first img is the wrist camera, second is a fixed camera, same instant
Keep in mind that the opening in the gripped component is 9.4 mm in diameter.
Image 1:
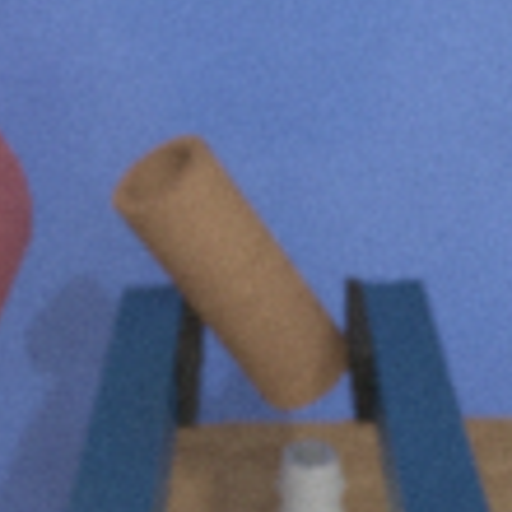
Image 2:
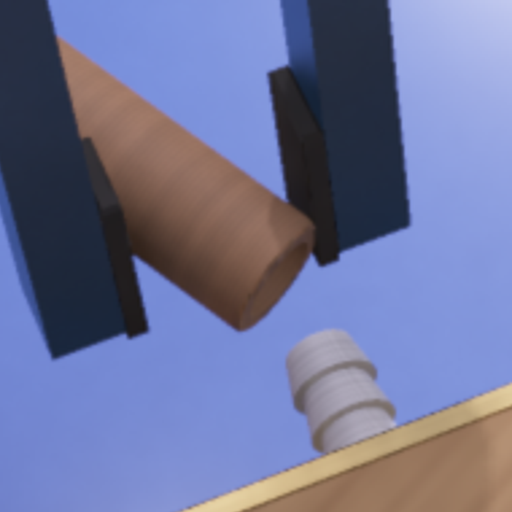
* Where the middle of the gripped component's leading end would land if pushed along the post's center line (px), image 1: (309, 444)
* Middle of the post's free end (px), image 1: (310, 454)
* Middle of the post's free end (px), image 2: (317, 351)
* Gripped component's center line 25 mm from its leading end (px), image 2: (88, 139)
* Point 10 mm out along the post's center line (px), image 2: (281, 273)
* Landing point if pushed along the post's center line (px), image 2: (319, 363)
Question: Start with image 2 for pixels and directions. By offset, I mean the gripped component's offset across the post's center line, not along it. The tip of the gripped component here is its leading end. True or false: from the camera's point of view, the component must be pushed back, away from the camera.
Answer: False
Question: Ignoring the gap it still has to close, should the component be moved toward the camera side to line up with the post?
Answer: Yes
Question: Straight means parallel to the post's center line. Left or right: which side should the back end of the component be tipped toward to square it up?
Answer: Right
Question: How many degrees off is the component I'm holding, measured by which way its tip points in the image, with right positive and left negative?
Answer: 27.6°
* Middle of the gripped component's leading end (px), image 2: (279, 279)
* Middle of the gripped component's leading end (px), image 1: (308, 371)
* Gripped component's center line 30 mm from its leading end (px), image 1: (186, 210)
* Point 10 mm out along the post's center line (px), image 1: (309, 387)
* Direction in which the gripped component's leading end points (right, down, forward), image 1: [0.51, 0.75, 0.42]
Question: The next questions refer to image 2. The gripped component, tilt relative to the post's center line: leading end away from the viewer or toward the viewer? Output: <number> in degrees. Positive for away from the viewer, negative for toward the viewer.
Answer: +17.0
